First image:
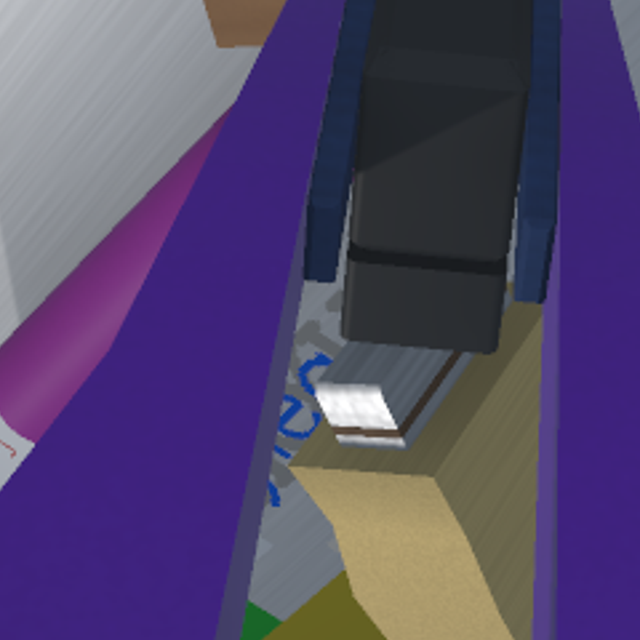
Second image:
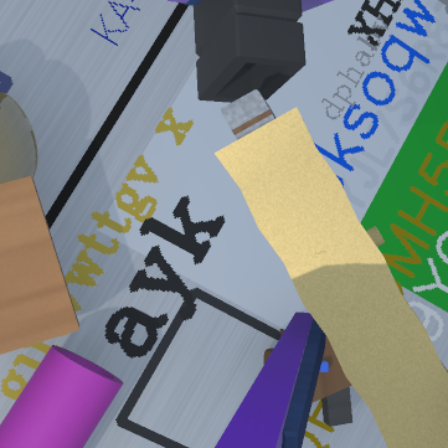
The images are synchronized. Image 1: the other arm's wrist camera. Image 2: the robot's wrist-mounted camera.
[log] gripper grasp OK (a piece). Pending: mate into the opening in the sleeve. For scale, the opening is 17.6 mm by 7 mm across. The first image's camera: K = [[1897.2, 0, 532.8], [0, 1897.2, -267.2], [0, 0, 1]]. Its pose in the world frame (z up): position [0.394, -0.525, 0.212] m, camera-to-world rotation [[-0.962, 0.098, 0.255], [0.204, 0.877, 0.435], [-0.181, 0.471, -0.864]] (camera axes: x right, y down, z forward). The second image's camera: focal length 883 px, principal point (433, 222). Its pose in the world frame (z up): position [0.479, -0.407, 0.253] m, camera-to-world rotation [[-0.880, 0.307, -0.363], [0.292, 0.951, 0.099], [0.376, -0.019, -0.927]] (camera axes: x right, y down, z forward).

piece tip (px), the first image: (401, 312)
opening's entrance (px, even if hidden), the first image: (427, 258)
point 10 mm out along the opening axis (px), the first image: (416, 361)
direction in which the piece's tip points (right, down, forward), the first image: [-0.36, -0.89, -0.28]
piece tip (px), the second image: (244, 104)
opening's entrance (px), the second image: (249, 82)
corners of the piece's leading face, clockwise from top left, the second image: (220, 108), (256, 88), (265, 101), (233, 119)
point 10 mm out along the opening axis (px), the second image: (253, 138)
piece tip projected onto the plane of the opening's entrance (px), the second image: (242, 79)
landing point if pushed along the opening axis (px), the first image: (406, 264)

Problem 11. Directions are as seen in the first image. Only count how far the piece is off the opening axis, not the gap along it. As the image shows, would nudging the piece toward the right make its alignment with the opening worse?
No

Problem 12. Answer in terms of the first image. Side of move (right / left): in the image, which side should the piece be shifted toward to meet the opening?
Right

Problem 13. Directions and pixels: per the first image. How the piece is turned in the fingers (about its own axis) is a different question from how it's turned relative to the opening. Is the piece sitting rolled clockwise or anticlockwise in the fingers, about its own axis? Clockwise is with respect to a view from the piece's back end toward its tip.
clockwise

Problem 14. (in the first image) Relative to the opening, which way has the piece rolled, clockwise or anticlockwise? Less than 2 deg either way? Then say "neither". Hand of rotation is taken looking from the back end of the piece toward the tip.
anticlockwise

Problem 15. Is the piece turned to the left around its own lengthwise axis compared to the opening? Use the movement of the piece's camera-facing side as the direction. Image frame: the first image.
yes

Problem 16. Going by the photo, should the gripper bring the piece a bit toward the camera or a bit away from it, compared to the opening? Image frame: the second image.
A bit away from the camera, 2 mm.
